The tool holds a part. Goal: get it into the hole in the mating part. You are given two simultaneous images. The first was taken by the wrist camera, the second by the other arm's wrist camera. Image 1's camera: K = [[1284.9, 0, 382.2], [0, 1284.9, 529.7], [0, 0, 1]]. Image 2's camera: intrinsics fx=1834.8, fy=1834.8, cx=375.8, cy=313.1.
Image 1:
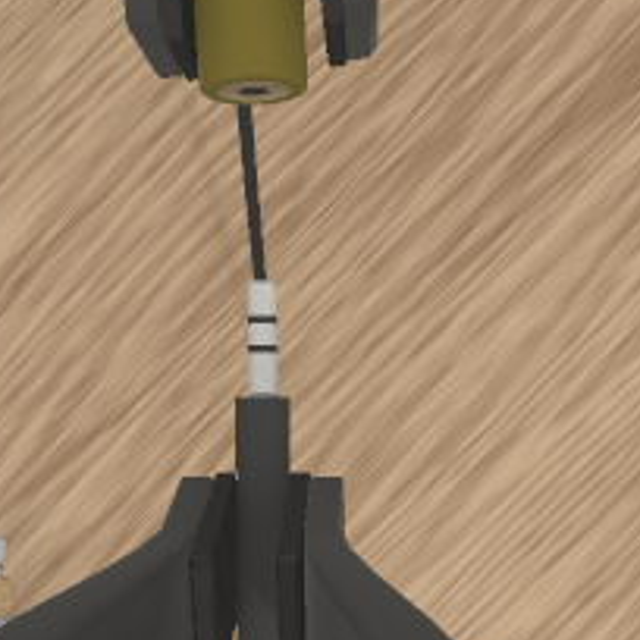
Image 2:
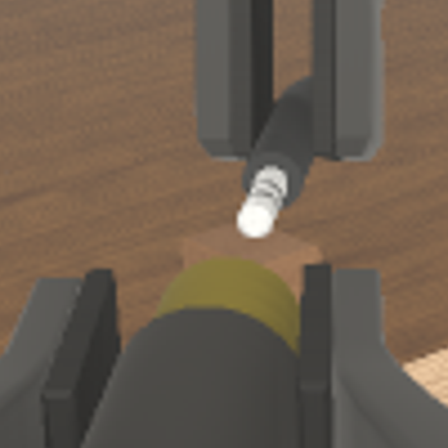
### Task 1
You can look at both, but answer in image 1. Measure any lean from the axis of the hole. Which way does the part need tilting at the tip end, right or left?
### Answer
Left
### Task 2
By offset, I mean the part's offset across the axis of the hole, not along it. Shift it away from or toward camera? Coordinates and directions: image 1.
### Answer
Away
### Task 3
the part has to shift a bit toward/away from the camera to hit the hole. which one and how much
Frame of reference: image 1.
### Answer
away, 2 mm
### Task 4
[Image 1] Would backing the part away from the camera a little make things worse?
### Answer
No
